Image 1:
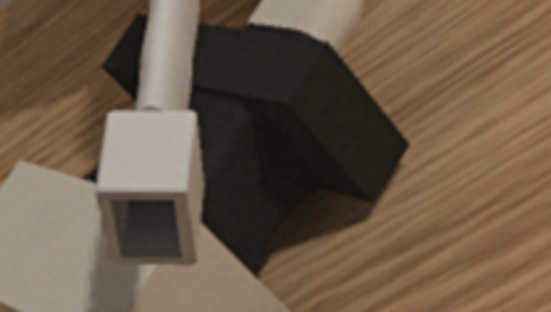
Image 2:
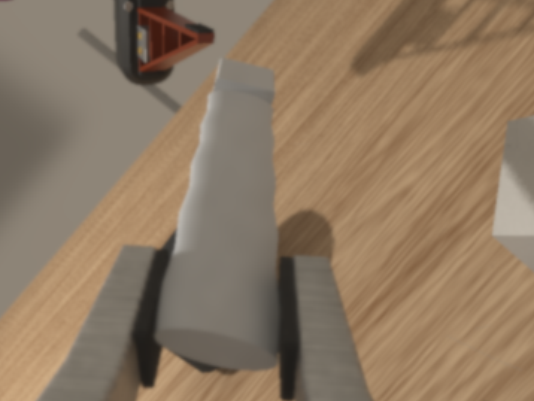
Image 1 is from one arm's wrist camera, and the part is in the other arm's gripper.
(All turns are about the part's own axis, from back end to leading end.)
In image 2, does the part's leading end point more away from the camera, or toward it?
Away
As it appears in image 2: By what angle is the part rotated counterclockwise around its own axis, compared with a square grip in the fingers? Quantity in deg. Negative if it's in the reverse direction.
-13
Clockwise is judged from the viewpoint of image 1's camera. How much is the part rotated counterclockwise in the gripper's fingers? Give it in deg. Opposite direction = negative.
+13
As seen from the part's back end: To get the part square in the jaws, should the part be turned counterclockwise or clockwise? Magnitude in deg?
13 deg counterclockwise
